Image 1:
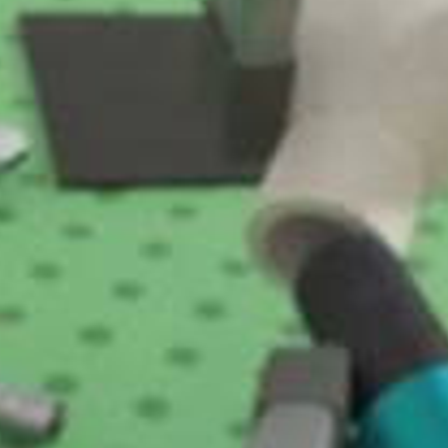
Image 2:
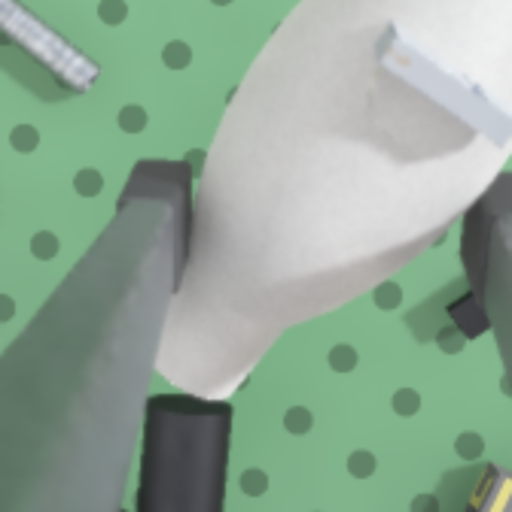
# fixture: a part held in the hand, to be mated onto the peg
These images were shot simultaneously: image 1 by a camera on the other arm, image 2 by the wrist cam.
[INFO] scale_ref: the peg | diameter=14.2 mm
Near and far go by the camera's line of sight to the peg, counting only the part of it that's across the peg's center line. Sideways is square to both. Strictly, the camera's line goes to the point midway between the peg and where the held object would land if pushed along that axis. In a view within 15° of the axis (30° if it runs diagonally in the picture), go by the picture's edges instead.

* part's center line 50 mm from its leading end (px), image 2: (373, 116)
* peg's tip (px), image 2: (189, 403)
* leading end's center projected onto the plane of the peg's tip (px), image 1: (335, 288)

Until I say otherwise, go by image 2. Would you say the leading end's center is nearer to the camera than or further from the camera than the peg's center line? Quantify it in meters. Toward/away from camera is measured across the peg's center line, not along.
further, 0.0001 m
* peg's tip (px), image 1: (349, 287)

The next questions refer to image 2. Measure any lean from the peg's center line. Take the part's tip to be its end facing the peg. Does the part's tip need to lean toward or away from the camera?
It needs to lean toward the camera.
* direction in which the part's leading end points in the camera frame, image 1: [-0.28, 0.75, -0.60]
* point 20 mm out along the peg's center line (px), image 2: (201, 281)
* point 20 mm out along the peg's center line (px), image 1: (305, 210)
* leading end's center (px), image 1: (318, 255)
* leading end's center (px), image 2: (183, 354)
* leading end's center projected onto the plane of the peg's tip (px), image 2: (179, 402)
